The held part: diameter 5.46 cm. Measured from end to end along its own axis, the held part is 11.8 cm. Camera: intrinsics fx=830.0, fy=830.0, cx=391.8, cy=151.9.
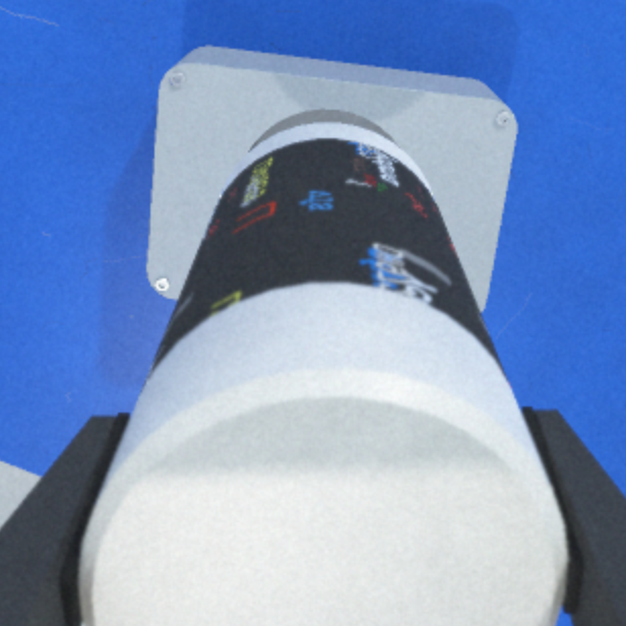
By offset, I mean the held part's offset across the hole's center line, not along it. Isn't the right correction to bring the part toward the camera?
No
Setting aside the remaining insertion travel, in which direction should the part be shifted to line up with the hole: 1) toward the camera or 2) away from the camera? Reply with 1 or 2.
2
